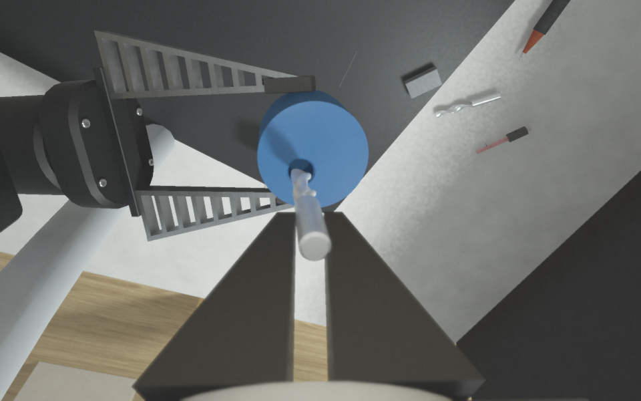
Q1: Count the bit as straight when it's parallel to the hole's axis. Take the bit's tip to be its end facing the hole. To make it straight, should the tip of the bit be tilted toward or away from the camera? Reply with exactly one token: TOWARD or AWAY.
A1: TOWARD
